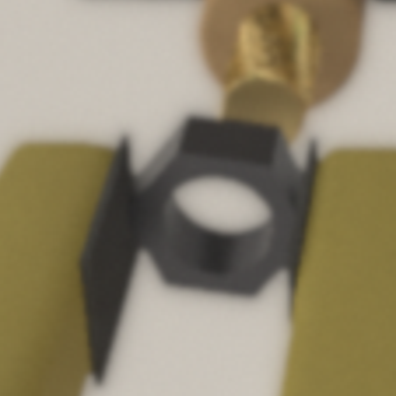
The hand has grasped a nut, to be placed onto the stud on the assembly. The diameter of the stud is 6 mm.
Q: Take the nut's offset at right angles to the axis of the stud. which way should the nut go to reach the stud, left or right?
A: right
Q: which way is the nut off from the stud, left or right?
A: left
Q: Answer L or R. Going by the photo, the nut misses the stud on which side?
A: L
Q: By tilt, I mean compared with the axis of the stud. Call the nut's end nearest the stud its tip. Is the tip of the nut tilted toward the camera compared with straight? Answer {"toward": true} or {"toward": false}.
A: {"toward": true}
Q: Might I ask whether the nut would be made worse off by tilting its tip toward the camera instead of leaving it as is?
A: Yes
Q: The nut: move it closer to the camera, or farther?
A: Closer
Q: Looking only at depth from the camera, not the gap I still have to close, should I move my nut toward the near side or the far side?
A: Toward the near side.
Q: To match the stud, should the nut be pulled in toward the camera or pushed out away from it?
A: Pulled in
